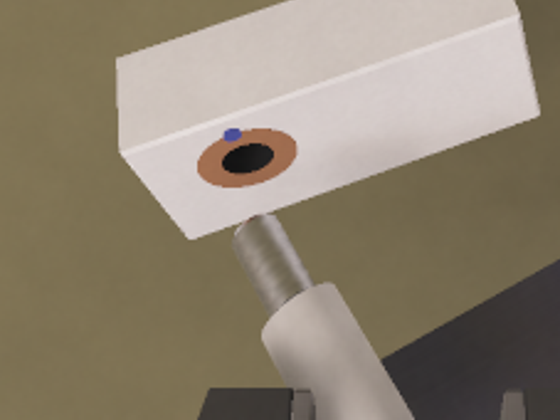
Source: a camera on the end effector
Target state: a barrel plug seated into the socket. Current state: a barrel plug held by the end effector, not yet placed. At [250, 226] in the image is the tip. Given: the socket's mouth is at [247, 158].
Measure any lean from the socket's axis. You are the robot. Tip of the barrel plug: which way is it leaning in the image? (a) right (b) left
b
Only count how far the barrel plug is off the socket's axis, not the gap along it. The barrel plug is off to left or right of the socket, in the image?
Left
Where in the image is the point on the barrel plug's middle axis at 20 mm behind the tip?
[344, 393]
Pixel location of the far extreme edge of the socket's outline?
[249, 172]
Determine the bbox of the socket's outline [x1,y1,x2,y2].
[221, 143, 273, 173]
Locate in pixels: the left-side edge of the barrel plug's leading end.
[234, 235]
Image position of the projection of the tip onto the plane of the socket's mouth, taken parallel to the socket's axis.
[241, 160]
